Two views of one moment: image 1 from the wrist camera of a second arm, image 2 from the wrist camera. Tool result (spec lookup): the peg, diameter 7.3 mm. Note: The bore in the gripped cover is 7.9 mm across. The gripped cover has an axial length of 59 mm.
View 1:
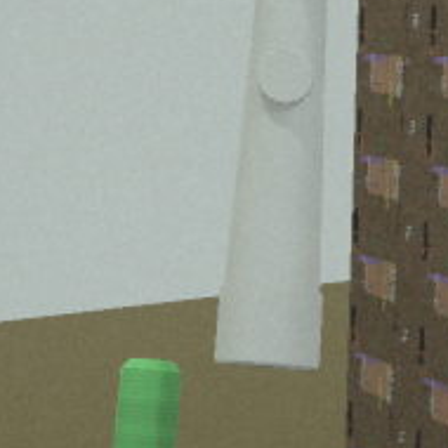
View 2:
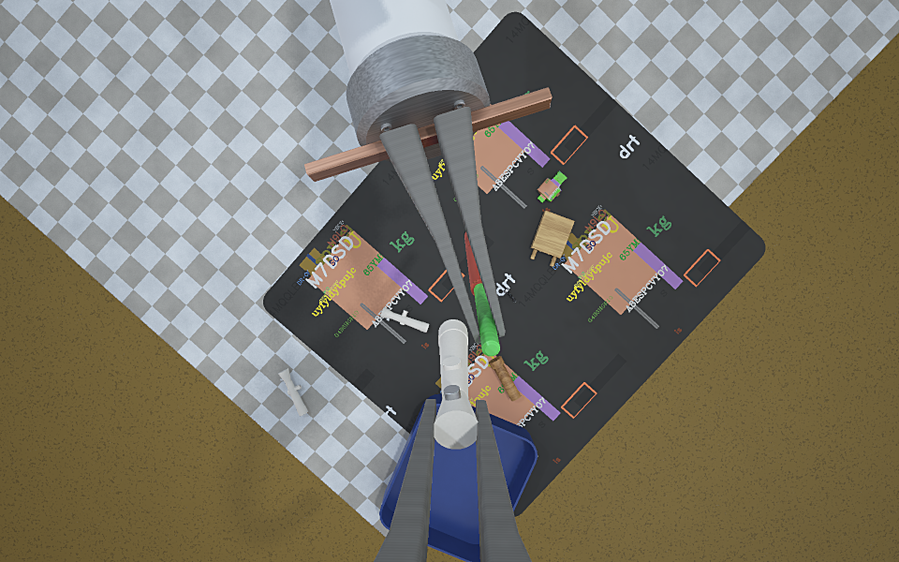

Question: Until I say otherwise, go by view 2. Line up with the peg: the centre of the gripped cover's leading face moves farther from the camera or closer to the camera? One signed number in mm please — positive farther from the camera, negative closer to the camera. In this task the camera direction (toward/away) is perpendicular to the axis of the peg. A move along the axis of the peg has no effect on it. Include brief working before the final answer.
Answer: View 2: leading end at (453, 332), peg at (491, 350)
View 1: leading end at (266, 366), peg at (152, 359)
Let g be the gap along the axis, d the offset away from view 2's camera, and s the offset to the right in view 2
s ≈ -14.3 mm
In view 2 it looks -9.2 mm out along the axis: 0.5 g + 0.86 d + 0.06 s = -9.2
In view 1 it looks 0.4 mm out along the axis: 1.0 g - 0.02 d = 0.4
Solving: g = 0.2 mm, d = -9.8 mm
Answer: 9.8
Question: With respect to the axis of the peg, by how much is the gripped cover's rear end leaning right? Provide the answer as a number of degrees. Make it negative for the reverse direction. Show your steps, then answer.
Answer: Leading end at (453, 332)
50 mm back along its center line: (455, 411)
If it were straight, that would be at (454, 411)
The difference has a component of 0.8 px right
At about 3.41 px/mm, that's 0.8 / 3.41 = 0.2 mm
Its rear end leans asin(0.2 / 50) = 0° that way
Answer: 0
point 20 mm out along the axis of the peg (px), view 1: (167, 194)
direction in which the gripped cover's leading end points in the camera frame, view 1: [-0.09, 0.98, -0.19]
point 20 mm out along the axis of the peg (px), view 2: (496, 378)
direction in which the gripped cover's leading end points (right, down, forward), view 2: [-0.01, -0.37, 0.93]
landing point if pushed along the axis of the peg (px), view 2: (453, 331)
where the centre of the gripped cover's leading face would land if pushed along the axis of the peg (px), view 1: (266, 368)
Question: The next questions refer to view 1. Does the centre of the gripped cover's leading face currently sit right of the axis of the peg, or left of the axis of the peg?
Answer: right
